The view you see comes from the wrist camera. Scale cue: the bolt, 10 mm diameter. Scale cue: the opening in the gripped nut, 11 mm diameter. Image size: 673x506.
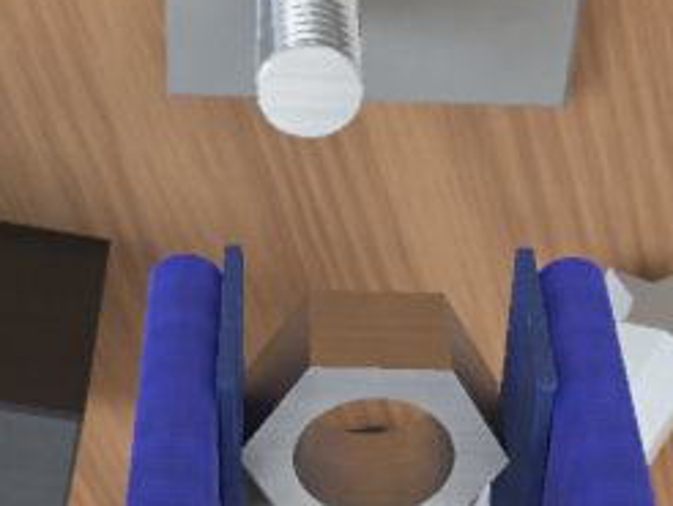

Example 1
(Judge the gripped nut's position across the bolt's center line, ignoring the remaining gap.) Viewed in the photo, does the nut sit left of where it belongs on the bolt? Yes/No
No
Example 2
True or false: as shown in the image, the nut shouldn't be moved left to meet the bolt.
False
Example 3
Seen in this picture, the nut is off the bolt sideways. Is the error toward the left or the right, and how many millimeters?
Toward the right, 4.1 mm
